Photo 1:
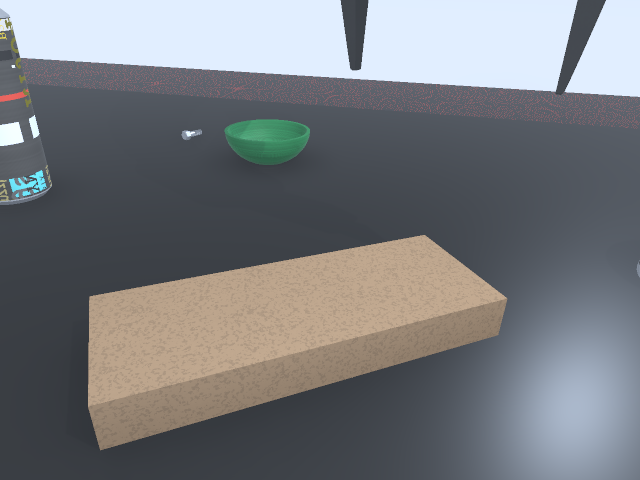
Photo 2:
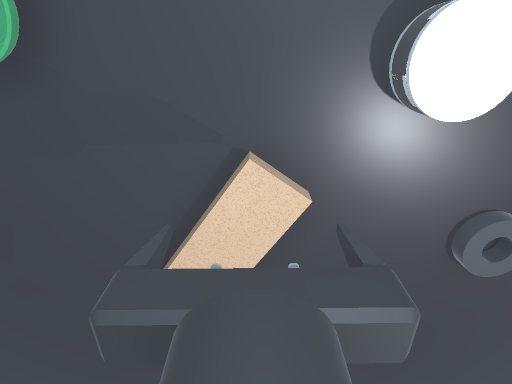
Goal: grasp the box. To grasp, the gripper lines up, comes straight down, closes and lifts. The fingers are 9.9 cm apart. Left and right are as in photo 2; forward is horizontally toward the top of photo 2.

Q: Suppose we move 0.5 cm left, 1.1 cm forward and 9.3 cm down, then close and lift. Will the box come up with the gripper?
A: No.

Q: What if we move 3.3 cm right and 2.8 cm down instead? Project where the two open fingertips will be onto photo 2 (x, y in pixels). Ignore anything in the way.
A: (230, 206) and (374, 205)

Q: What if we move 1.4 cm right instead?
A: (196, 228) and (360, 227)
